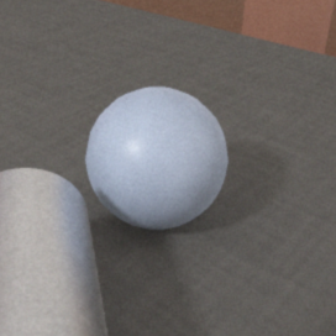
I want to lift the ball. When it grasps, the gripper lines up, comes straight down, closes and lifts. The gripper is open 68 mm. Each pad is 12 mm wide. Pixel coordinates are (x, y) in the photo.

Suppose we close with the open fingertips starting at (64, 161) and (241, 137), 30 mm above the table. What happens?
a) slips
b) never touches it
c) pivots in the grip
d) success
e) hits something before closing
d
